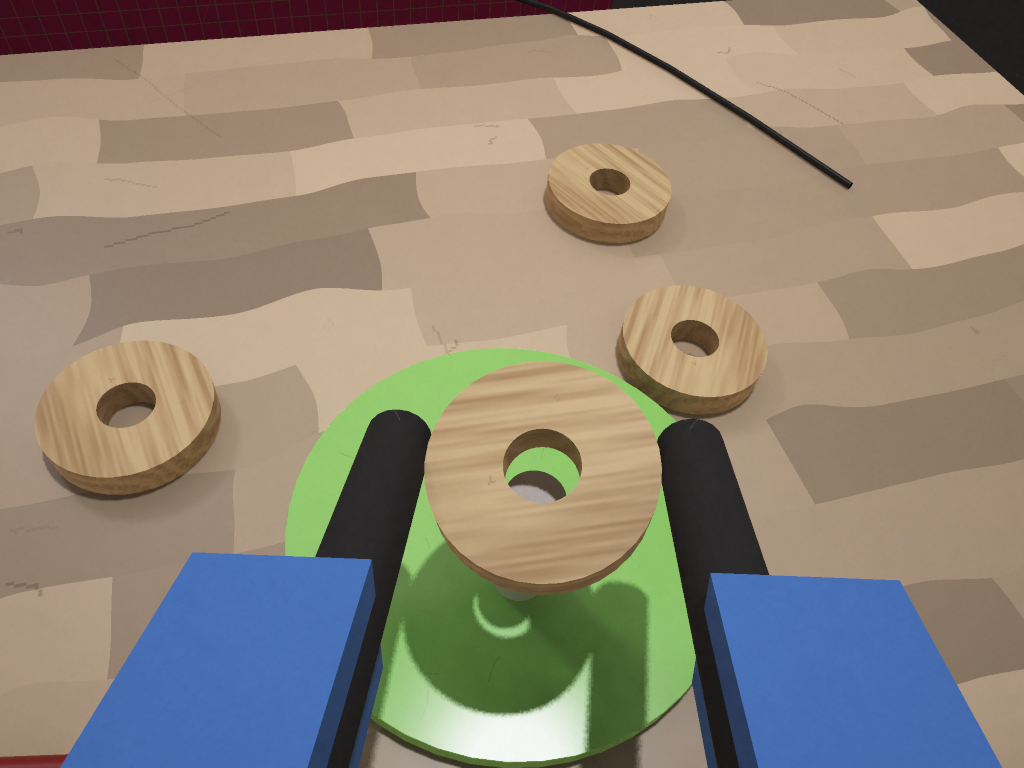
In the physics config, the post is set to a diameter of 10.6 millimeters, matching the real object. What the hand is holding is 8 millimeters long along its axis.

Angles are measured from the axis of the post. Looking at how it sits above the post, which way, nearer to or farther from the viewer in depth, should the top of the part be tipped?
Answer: Away from the viewer
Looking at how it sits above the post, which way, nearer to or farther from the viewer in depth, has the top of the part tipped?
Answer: Toward the viewer
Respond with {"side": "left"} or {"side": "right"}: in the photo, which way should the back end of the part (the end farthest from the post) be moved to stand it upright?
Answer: {"side": "right"}
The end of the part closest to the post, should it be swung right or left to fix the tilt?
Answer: It should be swung left.
